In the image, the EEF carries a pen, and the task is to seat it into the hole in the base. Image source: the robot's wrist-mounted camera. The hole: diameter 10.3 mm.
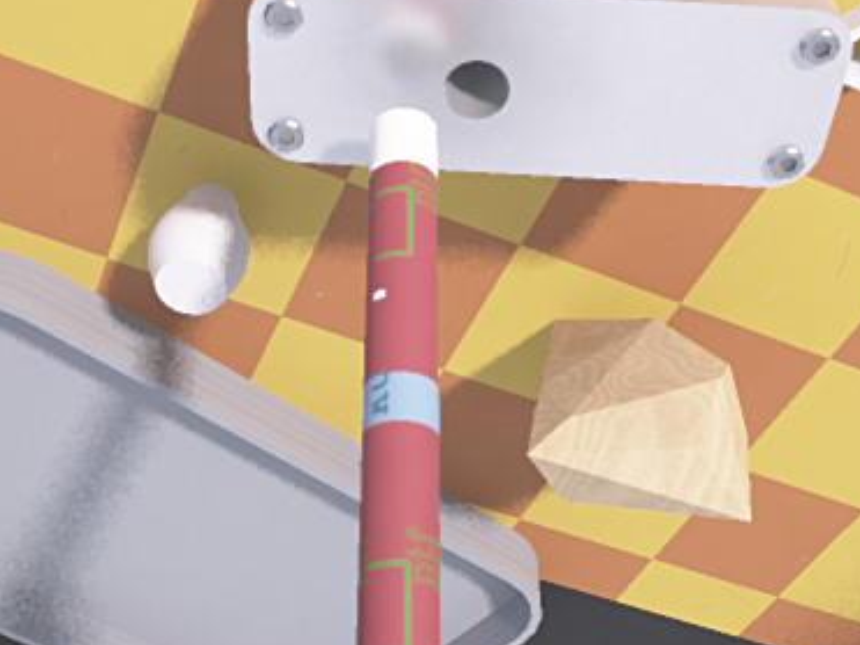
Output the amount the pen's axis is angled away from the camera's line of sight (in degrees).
49 degrees

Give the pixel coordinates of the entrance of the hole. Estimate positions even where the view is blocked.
(476, 90)

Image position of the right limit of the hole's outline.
(509, 90)

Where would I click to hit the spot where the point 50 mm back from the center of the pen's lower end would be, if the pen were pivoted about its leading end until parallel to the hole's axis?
(393, 353)

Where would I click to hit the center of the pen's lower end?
(403, 125)

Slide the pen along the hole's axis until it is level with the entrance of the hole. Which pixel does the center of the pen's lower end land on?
(404, 90)

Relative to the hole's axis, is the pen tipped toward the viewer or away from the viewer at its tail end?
Away

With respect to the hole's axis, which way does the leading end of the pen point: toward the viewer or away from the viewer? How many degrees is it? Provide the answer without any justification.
Toward, 18 degrees

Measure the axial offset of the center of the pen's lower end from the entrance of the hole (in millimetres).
10.4 mm

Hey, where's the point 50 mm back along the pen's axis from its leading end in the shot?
(400, 431)

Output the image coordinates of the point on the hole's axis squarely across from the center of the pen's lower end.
(478, 125)

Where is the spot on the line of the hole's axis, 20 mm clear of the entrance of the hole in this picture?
(479, 161)

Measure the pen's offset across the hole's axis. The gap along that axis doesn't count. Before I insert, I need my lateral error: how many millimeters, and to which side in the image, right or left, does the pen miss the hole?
11.0 mm, left
